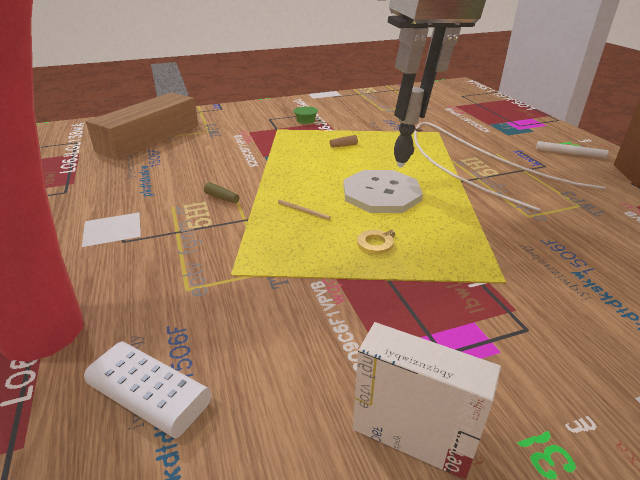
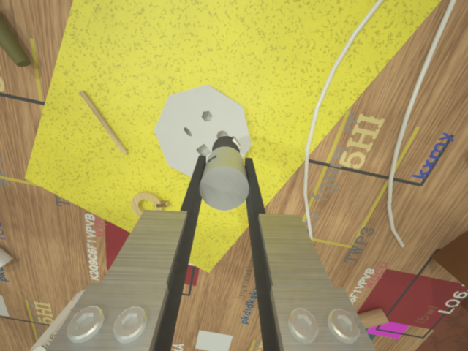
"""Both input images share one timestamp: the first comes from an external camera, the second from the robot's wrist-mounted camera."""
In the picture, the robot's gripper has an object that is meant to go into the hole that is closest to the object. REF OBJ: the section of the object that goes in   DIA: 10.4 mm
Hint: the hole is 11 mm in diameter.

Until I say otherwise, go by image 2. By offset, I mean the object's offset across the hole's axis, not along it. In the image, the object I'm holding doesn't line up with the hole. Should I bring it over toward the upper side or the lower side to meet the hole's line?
upper
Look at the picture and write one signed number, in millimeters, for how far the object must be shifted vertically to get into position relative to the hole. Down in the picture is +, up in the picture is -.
-2 mm
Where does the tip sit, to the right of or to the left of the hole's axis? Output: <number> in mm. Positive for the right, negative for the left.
5
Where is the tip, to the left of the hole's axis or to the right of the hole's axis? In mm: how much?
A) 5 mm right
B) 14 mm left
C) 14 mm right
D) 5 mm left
A
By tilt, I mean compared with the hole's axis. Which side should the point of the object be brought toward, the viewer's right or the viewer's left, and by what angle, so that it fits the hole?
The viewer's right, 4°
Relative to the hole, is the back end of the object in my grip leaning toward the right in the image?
Yes
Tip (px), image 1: [400, 166]
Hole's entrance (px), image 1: [394, 182]
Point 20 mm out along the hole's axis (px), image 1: [395, 167]
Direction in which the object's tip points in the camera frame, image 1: [-0.06, 0.84, 0.55]
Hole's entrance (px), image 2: [222, 136]
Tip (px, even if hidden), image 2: [226, 143]
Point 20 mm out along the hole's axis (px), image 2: [220, 141]
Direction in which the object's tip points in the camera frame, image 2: [-0.03, -0.38, 0.93]
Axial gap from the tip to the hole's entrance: 20 mm
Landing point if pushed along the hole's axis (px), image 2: [227, 138]
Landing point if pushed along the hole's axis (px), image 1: [398, 181]
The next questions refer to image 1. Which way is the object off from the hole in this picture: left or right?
right
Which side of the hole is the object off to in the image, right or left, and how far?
Right, 5 mm
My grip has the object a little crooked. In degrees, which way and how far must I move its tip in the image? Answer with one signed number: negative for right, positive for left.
-3°
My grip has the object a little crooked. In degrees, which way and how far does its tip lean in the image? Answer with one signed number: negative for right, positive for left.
3°
